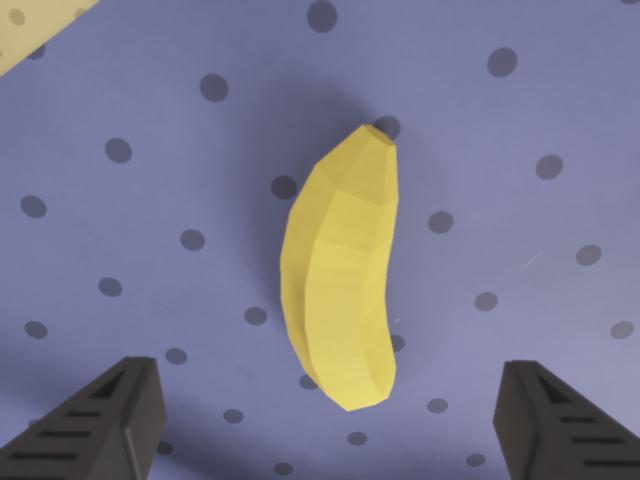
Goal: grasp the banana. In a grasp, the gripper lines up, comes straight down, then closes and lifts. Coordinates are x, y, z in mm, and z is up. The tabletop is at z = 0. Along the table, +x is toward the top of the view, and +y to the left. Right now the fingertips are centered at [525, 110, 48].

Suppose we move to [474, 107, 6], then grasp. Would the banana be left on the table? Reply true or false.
true

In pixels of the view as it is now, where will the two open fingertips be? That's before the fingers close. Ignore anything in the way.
[228, 413] and [446, 415]

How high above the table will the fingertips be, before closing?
6 mm

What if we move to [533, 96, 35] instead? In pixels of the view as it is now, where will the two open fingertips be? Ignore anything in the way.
[236, 318] and [553, 321]
